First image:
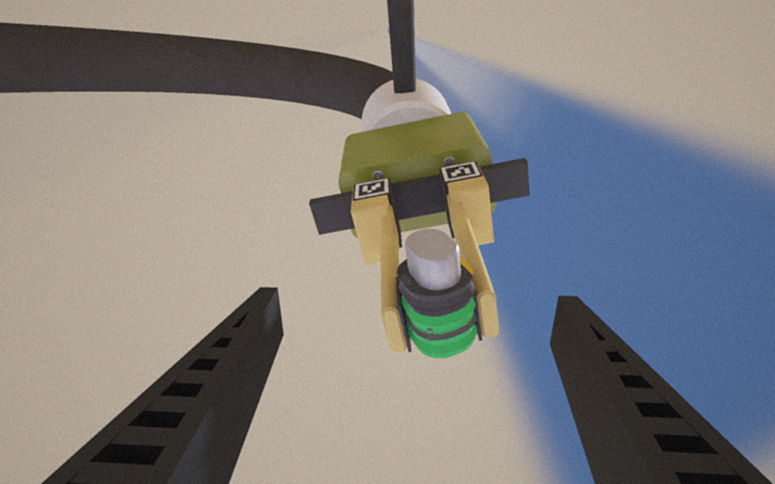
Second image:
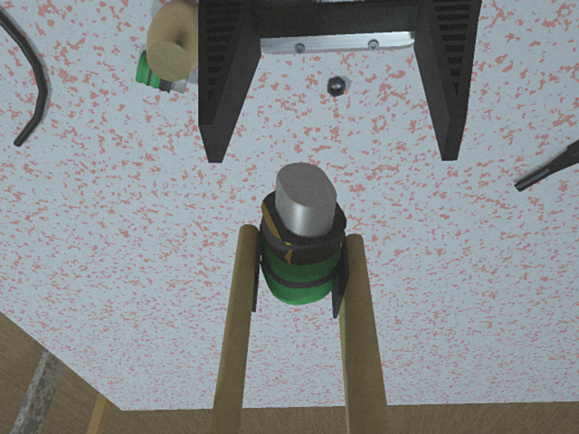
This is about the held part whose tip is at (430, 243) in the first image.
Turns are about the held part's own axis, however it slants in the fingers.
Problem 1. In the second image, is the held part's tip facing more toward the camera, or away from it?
toward

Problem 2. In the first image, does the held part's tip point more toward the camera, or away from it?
toward

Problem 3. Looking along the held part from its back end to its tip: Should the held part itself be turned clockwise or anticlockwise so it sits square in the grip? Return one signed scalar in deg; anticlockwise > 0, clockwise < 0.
20
